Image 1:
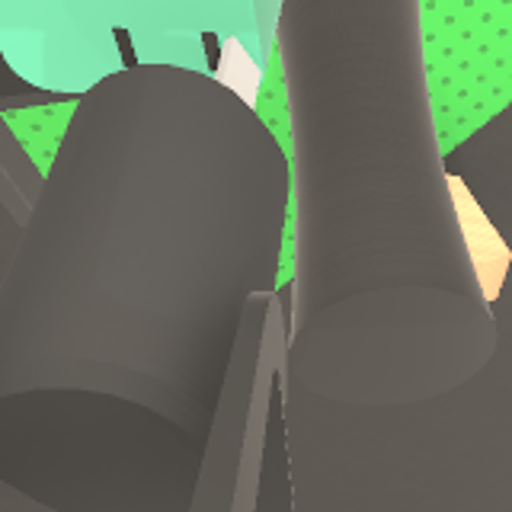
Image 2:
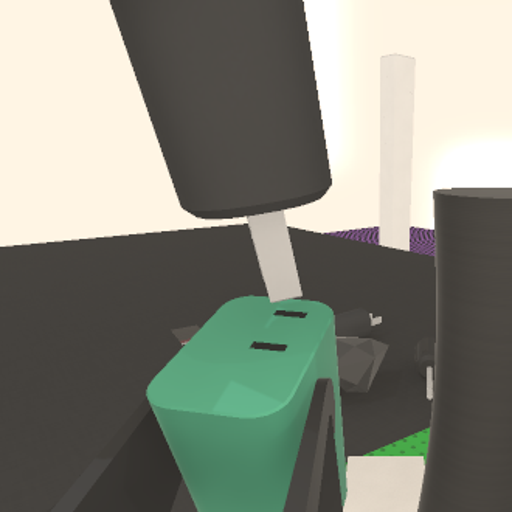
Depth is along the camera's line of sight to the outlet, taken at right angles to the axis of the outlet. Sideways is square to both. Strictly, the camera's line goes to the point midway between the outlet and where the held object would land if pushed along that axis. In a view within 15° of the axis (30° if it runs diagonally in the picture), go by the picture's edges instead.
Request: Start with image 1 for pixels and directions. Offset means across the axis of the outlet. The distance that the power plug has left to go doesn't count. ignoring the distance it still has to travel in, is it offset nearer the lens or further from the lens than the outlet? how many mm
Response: nearer the lens, 3.8 mm

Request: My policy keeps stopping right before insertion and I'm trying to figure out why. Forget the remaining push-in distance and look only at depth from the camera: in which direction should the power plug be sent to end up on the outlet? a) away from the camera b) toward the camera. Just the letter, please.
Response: a

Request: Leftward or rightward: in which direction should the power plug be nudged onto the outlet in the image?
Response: Leftward

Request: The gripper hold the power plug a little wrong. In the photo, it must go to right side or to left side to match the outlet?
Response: Left side

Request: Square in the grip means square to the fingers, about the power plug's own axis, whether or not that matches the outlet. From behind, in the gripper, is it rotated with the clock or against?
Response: against

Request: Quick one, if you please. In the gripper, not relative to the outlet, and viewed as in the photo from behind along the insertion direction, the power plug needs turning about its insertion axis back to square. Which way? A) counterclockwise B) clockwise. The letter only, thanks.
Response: B

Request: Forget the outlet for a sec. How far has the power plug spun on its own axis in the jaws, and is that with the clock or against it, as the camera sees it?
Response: 29 degrees against the clock

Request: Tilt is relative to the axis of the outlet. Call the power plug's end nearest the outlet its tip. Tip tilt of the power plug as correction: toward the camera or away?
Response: As correction, the tip should be tilted 8° toward the camera.

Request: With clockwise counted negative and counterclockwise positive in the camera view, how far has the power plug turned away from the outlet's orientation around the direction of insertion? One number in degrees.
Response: +29°

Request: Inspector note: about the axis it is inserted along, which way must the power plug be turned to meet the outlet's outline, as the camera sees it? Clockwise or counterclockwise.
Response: clockwise
